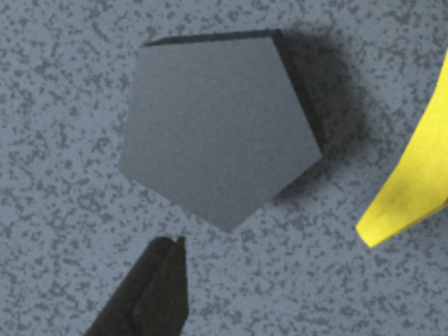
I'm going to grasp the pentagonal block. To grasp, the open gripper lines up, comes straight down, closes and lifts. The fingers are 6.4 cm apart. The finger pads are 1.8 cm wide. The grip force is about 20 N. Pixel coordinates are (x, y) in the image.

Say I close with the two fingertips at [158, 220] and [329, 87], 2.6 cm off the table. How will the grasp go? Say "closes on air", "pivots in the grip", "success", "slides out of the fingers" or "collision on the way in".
success
